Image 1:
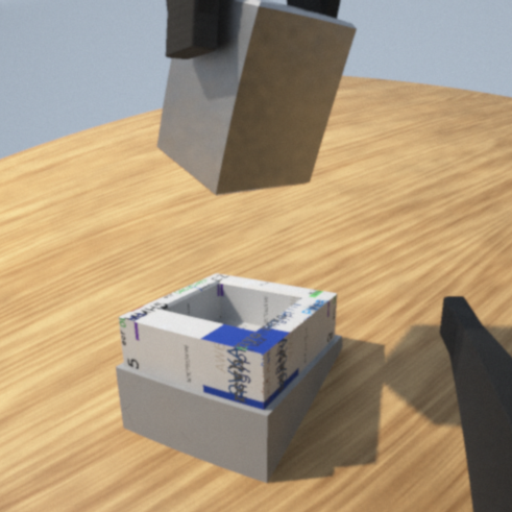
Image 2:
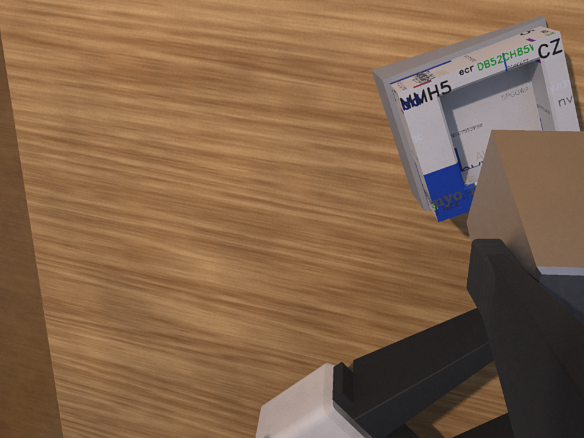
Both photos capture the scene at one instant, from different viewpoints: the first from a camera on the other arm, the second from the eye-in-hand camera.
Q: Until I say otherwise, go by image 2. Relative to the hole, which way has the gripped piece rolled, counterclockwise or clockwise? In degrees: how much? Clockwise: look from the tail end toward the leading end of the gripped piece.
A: clockwise, 21°
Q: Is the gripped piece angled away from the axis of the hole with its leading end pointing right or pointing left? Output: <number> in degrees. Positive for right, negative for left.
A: 3
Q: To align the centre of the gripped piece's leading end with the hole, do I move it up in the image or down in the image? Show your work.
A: Leading end at (538, 177), hole at (501, 125)
Gap along the axis ≈ 46.7 mm
Pushed straight in, it lands at (489, 135)
Its miss has a component of 9.9 px down in the image
Scale that way ≈ 2.7 px/mm
Offset = 9.9 / 2.7 = 3.7 mm
=> up
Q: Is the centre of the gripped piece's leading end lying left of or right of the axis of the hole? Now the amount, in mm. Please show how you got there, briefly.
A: Leading end at (538, 177), hole at (501, 125)
Gap along the axis ≈ 46.7 mm
Pushed straight in, it lands at (489, 135)
Its miss has a component of 10.8 px left
Scale that way ≈ 2.73 px/mm
Offset = 10.8 / 2.73 = 4.0 mm
=> left, 4.0 mm
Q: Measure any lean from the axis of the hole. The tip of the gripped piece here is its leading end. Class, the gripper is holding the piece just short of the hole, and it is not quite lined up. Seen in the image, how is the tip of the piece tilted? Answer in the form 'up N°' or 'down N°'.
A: up 21°
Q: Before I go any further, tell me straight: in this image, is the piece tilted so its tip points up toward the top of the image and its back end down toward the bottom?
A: Yes
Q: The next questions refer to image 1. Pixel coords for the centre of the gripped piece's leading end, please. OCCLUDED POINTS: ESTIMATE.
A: (231, 166)
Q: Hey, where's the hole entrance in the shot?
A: (234, 301)
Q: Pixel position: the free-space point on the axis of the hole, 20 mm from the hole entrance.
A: (233, 245)
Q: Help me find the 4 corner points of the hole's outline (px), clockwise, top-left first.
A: (160, 308), (219, 280), (303, 295), (254, 329)
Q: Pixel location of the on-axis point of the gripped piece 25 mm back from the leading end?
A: (248, 91)
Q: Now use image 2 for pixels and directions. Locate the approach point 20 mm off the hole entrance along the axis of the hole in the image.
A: (521, 140)
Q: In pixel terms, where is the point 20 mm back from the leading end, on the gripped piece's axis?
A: (556, 225)
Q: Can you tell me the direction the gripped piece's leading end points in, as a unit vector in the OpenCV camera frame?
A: [0.04, -0.70, 0.72]
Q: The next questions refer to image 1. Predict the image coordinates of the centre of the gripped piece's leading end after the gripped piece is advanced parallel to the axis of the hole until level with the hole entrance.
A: (231, 306)
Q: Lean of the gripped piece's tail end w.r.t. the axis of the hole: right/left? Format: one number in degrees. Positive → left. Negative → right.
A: -10
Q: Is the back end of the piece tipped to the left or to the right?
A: right
